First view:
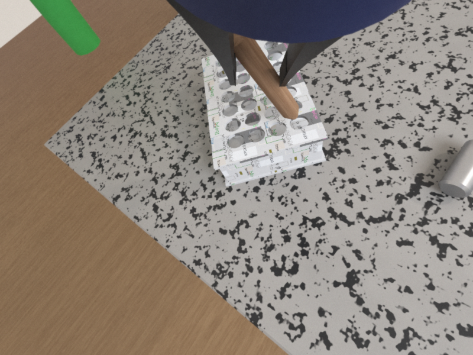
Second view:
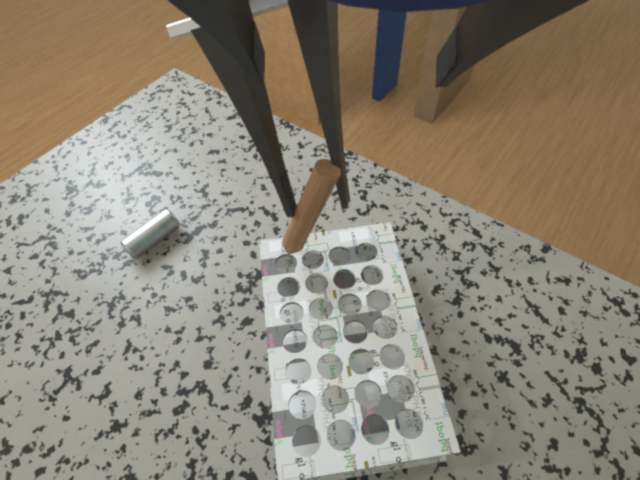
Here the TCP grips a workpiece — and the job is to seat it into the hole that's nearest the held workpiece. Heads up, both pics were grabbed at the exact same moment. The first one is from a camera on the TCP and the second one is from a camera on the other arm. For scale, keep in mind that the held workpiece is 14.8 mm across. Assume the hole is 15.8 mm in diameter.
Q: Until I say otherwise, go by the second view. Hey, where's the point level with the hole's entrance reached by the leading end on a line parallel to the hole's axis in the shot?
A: (291, 259)

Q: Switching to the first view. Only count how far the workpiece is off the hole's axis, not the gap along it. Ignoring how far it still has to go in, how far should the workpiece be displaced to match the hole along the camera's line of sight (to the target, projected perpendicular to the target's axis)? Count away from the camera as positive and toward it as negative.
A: +3.1 mm

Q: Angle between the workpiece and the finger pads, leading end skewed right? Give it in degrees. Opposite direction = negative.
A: 34.9

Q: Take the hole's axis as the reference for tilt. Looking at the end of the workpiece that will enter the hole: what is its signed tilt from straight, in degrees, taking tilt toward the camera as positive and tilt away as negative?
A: -1.9°

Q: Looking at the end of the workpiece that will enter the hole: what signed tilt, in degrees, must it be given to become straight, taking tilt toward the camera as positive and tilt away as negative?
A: 1.9°

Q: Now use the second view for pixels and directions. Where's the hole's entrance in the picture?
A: (285, 263)

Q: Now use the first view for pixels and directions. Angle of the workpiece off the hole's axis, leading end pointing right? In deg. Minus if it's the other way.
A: 20.0

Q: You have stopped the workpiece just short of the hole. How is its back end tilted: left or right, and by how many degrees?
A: Left, 20.0°

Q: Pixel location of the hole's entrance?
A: (299, 122)

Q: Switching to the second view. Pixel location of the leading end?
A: (289, 250)

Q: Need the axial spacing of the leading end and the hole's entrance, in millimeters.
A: 12.0 mm

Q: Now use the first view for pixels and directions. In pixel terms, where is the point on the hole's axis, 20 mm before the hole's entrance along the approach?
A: (298, 106)

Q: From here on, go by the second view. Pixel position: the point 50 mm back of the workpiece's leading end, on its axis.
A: (310, 205)

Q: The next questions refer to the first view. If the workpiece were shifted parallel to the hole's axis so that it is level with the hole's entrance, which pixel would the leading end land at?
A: (295, 125)

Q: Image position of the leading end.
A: (294, 116)
